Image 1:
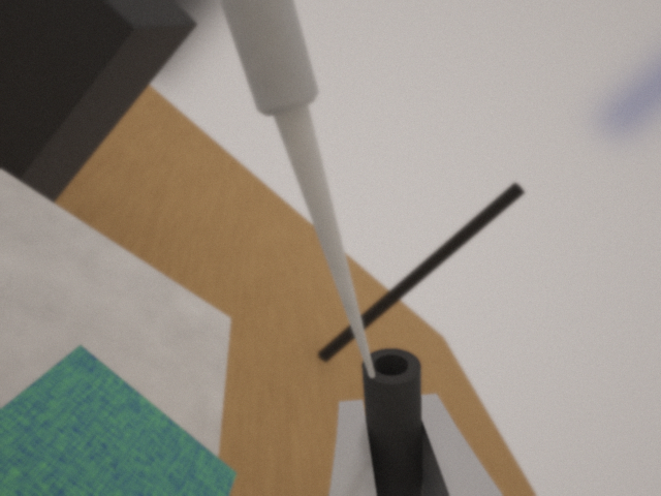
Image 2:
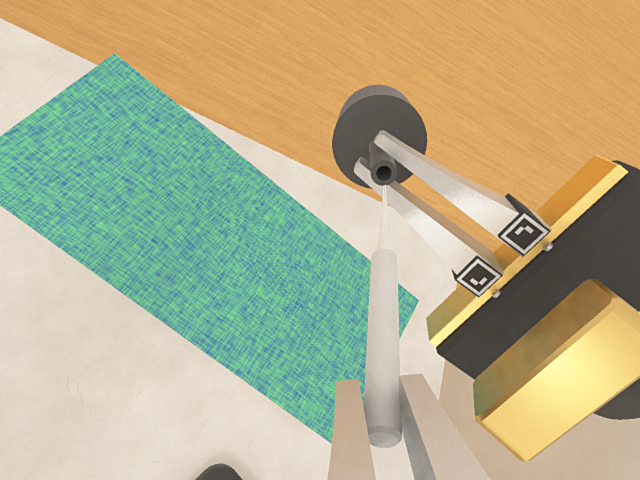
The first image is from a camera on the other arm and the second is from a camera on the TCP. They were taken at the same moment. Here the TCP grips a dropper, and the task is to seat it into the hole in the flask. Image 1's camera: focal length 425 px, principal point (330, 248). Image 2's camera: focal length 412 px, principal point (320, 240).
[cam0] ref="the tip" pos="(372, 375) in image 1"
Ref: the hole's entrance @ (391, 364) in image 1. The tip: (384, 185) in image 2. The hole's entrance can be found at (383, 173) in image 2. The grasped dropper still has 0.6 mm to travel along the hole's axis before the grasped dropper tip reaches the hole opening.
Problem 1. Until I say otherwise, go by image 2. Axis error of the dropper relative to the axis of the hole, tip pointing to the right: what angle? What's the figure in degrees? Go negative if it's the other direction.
5
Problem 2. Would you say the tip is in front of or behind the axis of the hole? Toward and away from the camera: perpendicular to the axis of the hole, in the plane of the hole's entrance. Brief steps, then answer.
Image 2: tip at (384, 185), hole at (383, 173)
Image 1: tip at (372, 375), hole at (391, 364)
Let g be the gap along the axis, d the offset away from image 2's camera, and s the offset to the right in image 2
s ≈ -0.4 mm
In image 2 it looks 5.7 mm out along the axis: 0.29 g + 0.96 d = 5.7
In image 1 it looks -2.1 mm out along the axis: 0.81 g - 0.48 d - 0.34 s = -2.1
Solving: g = 0.6 mm, d = 5.7 mm
So: Behind
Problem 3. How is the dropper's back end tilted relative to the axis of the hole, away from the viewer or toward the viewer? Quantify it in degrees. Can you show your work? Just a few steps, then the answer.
Tip at (384, 185)
50 mm back along its center line: (384, 253)
If it were straight, that would be at (391, 230)
The difference has a component of 23.8 px away from the viewer
At about 2.5 px/mm, that's 23.8 / 2.5 = 9.5 mm
Its back end leans asin(9.5 / 50) = 11° that way, so its tip points toward the viewer
So: 11° away
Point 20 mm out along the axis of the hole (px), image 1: (387, 275)
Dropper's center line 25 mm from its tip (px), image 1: (338, 266)
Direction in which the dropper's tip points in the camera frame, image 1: [0.27, 0.87, 0.41]
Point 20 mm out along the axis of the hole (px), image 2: (386, 187)
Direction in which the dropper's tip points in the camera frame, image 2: [0.13, -0.60, 0.79]
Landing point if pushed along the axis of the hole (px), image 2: (384, 185)
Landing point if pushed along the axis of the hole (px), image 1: (372, 378)
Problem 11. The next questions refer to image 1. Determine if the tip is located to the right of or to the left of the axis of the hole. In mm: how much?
3.8 mm left
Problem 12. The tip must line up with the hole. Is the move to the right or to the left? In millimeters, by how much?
3.8 mm right
